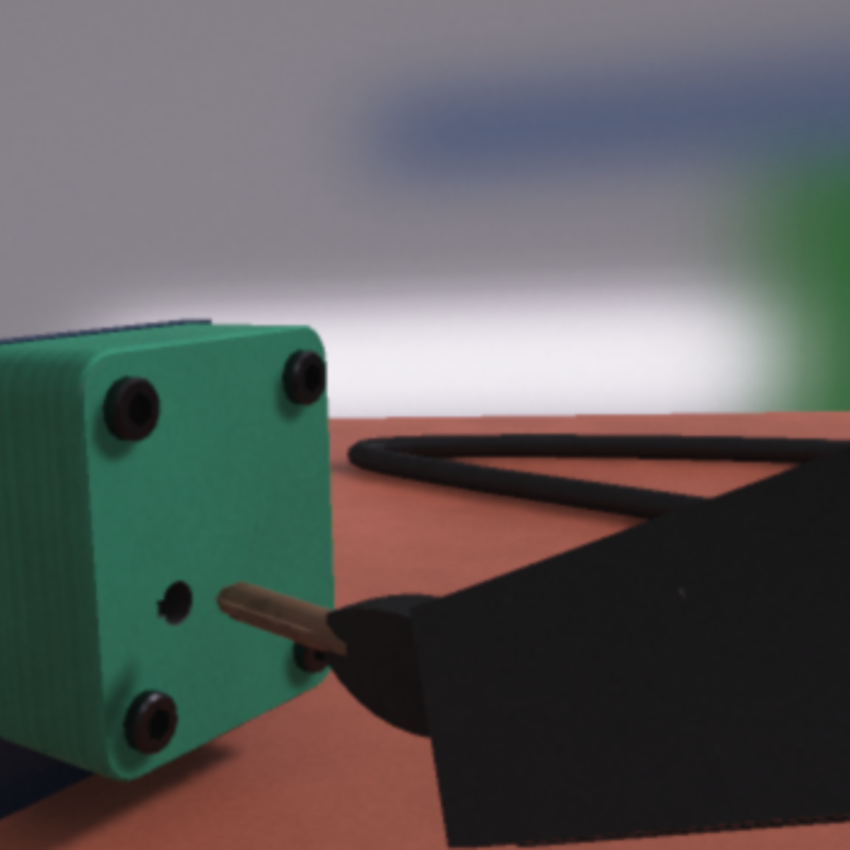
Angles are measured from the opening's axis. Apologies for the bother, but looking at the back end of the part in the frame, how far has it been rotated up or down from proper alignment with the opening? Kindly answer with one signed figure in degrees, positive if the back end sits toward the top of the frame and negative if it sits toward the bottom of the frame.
-5°

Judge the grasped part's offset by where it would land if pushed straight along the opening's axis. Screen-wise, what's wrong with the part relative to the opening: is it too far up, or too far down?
It's too far up on the screen.

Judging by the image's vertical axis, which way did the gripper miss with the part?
Up

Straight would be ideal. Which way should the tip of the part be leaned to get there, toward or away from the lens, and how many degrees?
Toward the lens, 3°

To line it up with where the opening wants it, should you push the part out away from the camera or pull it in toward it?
Push out

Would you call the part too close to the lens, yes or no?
Yes

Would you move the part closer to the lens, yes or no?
No
